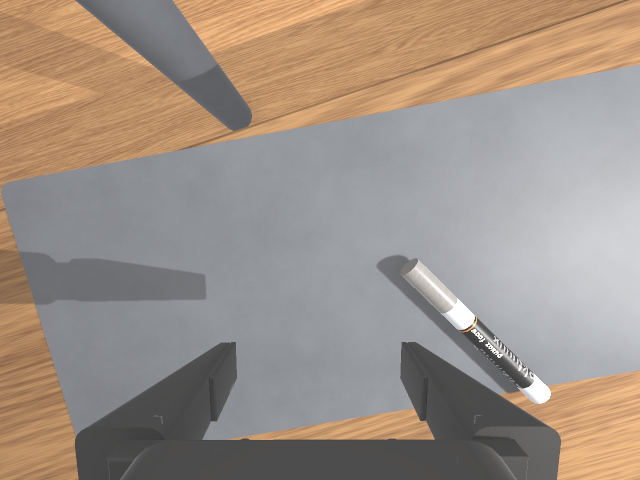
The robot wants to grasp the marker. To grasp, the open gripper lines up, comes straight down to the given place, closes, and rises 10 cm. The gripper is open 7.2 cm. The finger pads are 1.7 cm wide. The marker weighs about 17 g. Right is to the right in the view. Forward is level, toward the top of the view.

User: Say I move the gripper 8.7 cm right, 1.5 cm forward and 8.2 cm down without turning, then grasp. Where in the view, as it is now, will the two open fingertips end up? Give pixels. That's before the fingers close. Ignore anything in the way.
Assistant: [390, 279] and [491, 279]

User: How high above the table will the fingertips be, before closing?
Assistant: 0.7 cm

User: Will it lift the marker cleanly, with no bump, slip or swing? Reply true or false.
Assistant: true
